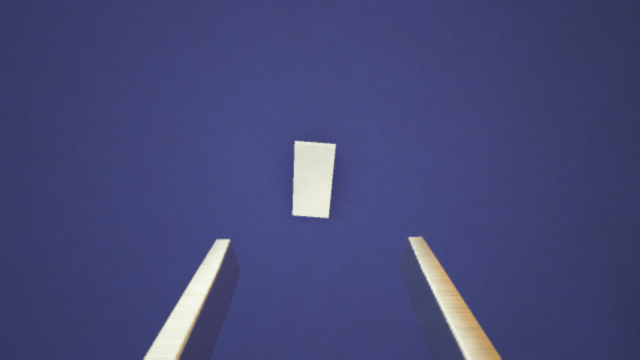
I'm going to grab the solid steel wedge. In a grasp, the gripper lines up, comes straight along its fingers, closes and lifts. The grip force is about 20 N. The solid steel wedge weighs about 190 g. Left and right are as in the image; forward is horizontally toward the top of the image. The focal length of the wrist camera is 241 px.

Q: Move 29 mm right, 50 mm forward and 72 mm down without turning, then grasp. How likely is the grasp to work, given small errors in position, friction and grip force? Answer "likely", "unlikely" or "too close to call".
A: unlikely

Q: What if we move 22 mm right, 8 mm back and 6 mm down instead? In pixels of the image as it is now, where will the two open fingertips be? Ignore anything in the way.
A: [286, 271] and [445, 269]

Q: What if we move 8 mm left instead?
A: [217, 257] and [384, 254]
